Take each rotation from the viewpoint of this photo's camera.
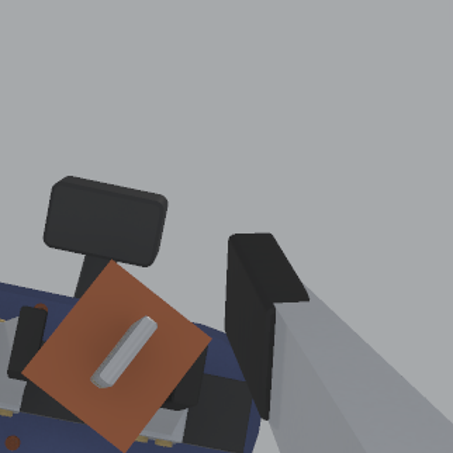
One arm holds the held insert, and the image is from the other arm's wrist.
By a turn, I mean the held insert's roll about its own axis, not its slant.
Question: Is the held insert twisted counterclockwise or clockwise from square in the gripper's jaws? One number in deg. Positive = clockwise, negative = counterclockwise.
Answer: 27

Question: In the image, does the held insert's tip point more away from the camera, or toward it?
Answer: toward
